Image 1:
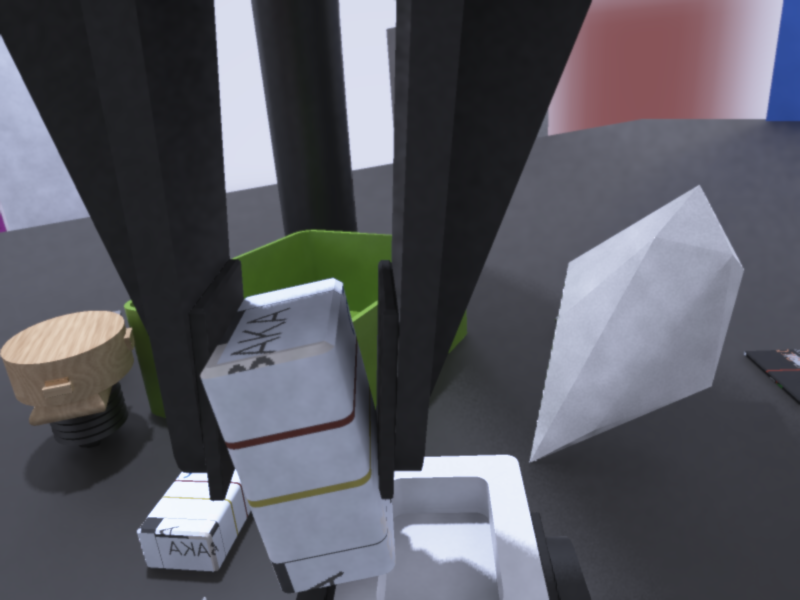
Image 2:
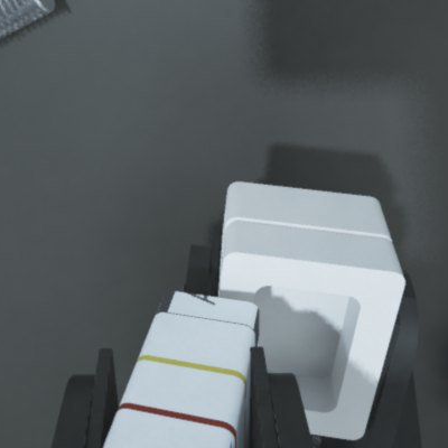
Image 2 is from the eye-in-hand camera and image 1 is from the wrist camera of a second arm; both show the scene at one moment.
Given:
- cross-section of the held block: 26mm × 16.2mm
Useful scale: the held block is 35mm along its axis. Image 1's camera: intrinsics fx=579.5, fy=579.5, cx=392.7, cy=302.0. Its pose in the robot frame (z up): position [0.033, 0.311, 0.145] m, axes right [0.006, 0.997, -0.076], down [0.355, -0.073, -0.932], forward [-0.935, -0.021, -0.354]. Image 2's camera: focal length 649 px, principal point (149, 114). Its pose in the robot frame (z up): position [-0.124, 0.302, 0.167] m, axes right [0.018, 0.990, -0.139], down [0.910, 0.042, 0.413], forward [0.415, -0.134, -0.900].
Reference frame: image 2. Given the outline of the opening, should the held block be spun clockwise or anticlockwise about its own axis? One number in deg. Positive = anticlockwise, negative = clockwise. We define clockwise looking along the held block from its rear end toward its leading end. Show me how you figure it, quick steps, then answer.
Across its leading end, its midline runs from (171, 346) to (253, 359)
Matched to the opening, that would run from (172, 342) to (253, 363)
So it's rolled about 6° anticlockwise
So: -6
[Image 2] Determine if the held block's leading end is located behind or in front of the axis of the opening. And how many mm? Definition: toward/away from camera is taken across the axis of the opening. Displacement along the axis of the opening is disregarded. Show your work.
Image 2: leading end at (212, 352), opening at (297, 352)
Image 1: leading end at (342, 521), opening at (438, 533)
Let g be the gap along the axis, d the offset away from image 2's camera, and s the offset to the right in image 2
s ≈ -14.7 mm
In image 2 it looks 0.0 mm out along the axis: 0.7 g + 0.71 d + 0.06 s = 0.0
In image 1 it looks 2.3 mm out along the axis: 0.73 g - 0.68 d + 0.06 s = 2.3
Solving: g = 2.9 mm, d = -1.6 mm
So: in front, 1.6 mm
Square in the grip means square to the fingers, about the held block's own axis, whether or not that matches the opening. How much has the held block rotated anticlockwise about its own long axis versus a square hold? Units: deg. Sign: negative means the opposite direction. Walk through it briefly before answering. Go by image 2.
Across its leading end, its midline runs from (171, 346) to (253, 359)
Square in the fingers, that would run from (171, 346) to (253, 359)
So it's rolled about 0°
So: 0
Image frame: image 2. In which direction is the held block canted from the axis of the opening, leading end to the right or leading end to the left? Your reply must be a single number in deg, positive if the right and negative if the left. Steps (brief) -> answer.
Leading end at (212, 352)
10 mm back along its center line: (200, 398)
If it were straight, that would be at (208, 399)
The difference has a component of 8.6 px to the left
At about 6.27 px/mm, that's 8.6 / 6.27 = 1.4 mm
Its rear end leans asin(1.4 / 10) = 8° that way, so its leading end points to the right
So: 8
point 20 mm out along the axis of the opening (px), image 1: (431, 424)
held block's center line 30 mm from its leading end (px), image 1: (289, 351)
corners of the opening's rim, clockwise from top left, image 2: (256, 283), (363, 297), (334, 414), (238, 400)
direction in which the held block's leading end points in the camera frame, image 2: [0.28, -0.40, 0.87]
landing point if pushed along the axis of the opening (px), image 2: (213, 340)
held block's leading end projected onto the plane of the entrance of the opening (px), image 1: (344, 535)
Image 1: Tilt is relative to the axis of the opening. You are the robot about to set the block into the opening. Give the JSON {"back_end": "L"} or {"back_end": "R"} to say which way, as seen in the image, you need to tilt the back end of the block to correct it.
{"back_end": "R"}
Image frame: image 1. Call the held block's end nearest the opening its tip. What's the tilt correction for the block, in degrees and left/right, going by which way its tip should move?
8° left
